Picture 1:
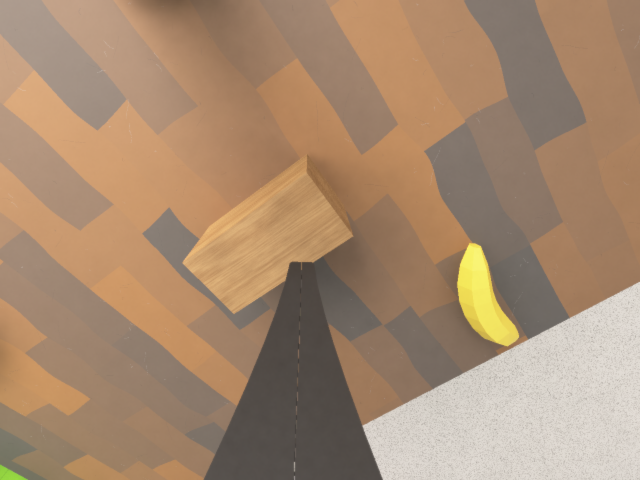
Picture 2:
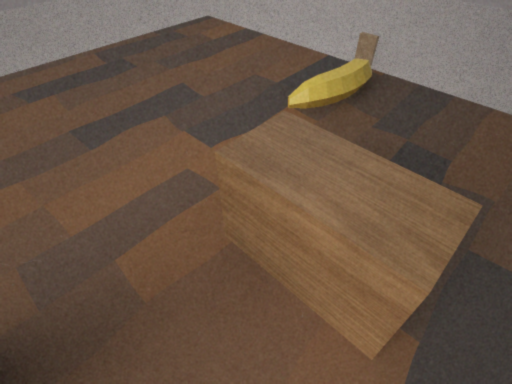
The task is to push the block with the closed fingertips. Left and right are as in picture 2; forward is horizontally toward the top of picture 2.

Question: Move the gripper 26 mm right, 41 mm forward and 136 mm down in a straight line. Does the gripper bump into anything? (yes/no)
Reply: yes
